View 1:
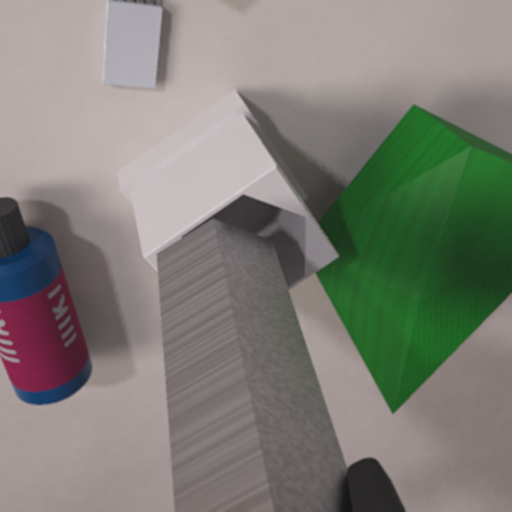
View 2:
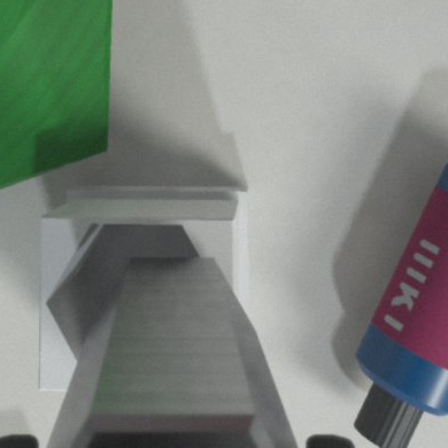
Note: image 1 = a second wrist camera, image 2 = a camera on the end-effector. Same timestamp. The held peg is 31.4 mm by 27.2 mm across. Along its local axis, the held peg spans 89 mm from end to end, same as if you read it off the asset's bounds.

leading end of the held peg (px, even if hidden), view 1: [216, 270]
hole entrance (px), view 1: [246, 257]
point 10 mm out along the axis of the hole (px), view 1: [256, 279]
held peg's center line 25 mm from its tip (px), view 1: [229, 341]
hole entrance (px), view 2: [136, 305]
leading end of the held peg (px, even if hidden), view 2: [172, 329]
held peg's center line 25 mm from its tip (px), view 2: [172, 367]
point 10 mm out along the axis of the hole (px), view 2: [128, 316]
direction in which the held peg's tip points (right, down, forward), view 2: [0.00, 0.07, 1.00]
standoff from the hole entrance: 3 mm
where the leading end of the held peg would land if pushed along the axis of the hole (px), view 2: [173, 325]
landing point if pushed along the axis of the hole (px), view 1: [213, 263]
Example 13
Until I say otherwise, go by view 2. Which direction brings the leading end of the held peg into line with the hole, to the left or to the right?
left
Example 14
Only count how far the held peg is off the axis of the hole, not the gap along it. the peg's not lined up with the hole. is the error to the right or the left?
to the right
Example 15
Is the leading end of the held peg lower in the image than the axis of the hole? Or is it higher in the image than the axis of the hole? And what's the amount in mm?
lower, 4 mm
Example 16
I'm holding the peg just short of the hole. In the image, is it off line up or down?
down
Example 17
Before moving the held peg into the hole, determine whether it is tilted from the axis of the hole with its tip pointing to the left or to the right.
left
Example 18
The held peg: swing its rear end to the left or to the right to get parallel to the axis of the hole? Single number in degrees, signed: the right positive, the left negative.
-5
